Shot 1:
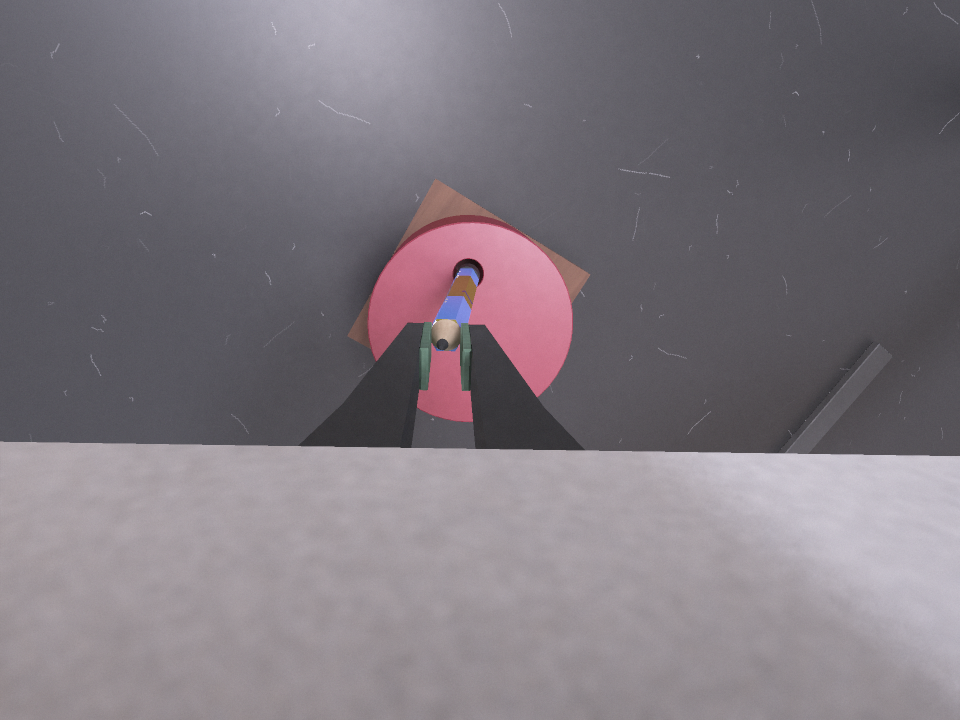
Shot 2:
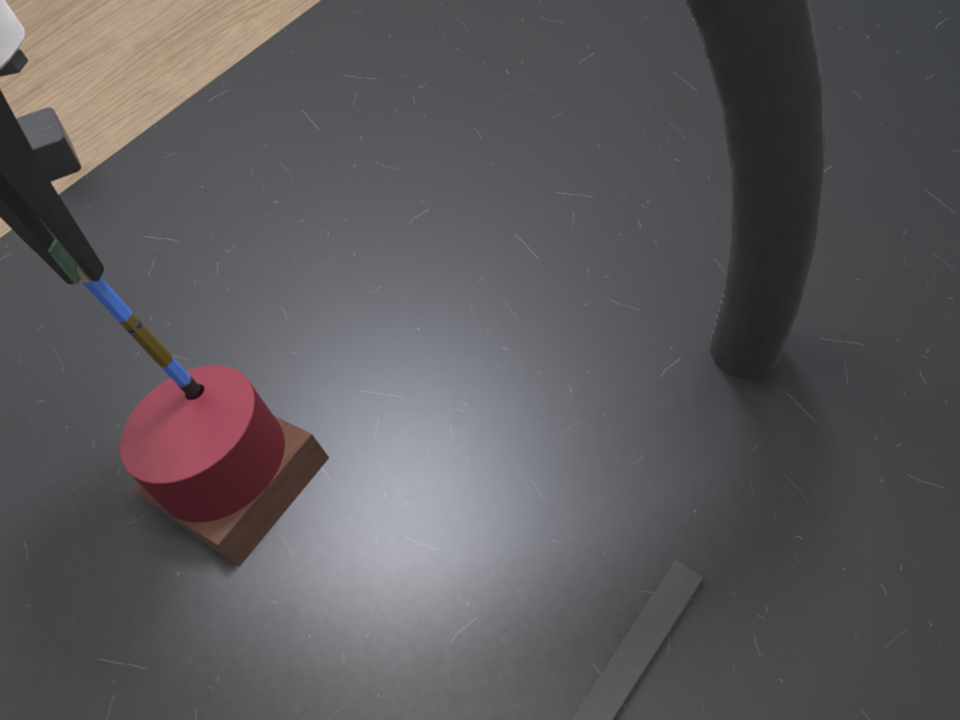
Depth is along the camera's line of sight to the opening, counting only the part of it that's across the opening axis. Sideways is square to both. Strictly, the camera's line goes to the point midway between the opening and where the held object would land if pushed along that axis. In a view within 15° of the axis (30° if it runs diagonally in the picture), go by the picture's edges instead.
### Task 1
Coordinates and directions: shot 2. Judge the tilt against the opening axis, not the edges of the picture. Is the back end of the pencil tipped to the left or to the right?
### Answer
left
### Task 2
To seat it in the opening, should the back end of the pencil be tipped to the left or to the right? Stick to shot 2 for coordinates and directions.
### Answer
right
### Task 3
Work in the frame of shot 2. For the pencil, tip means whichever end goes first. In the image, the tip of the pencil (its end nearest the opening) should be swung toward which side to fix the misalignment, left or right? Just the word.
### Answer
left
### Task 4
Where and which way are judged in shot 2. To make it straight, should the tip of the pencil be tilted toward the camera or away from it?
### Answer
The tip should be tilted 4° away from the camera.
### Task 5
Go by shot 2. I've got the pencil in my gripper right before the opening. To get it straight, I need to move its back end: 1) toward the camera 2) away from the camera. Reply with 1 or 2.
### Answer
1
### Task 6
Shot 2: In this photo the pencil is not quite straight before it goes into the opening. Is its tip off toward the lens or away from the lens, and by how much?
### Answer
Toward the lens, 4°
